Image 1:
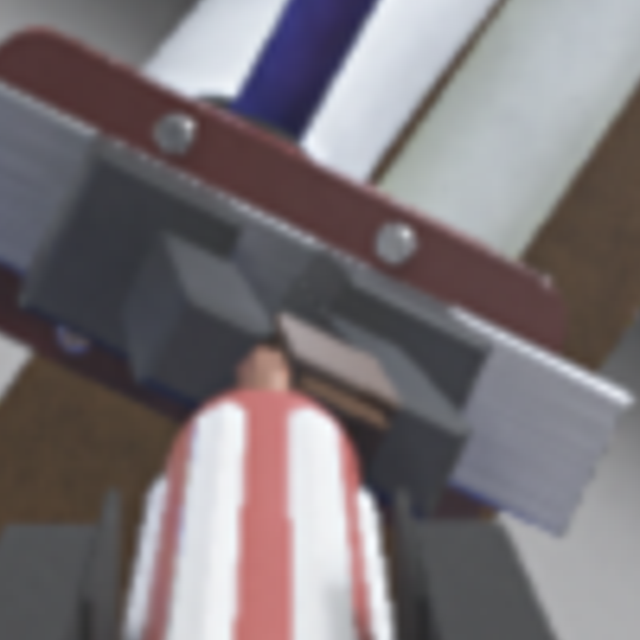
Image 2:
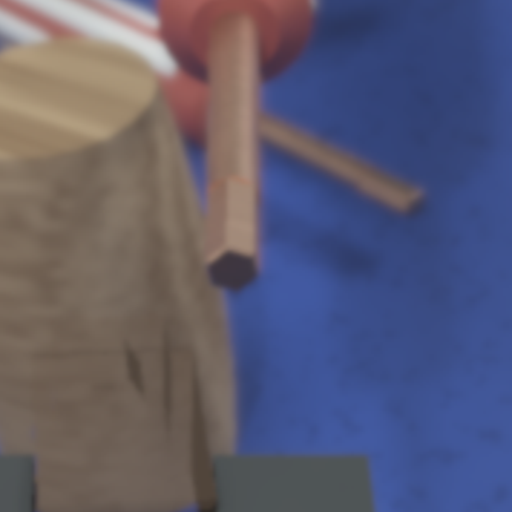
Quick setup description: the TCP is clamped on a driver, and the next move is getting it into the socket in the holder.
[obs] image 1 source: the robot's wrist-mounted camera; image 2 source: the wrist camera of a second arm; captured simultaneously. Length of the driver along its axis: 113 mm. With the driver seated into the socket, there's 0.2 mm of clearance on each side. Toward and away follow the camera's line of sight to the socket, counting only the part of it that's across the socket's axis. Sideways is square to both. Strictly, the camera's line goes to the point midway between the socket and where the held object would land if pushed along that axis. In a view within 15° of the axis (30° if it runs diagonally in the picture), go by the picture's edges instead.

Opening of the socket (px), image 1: [330, 447]
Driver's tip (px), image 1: [264, 370]
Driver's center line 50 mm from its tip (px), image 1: [261, 510]
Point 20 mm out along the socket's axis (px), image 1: [357, 512]
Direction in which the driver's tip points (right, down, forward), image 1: [-0.02, -0.01, 1.00]
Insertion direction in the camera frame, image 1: [-0.11, -0.06, 0.99]
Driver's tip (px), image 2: [232, 270]
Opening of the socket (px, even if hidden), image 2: [107, 360]
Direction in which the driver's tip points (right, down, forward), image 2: [-0.04, 0.62, -0.78]
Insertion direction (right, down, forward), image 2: [0.06, 0.62, -0.78]
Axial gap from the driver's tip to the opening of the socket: 4 mm
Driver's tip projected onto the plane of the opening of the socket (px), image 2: [239, 303]
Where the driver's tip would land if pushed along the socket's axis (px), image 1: [259, 358]
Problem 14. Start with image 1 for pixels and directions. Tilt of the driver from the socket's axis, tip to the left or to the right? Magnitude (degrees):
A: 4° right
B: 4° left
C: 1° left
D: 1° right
A
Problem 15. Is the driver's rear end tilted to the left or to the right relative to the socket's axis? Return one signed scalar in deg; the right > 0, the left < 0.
-4
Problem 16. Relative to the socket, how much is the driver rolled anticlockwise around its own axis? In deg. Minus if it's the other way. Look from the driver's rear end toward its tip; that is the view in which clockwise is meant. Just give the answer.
16
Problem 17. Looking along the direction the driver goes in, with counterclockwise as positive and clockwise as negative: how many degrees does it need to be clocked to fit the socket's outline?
-16°
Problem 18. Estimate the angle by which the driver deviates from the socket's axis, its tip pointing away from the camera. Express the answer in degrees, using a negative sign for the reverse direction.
5
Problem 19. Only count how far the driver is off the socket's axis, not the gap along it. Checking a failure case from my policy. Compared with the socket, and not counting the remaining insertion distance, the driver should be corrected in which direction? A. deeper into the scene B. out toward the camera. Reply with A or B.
A
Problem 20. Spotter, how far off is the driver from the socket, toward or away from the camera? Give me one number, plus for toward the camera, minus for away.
+10 mm
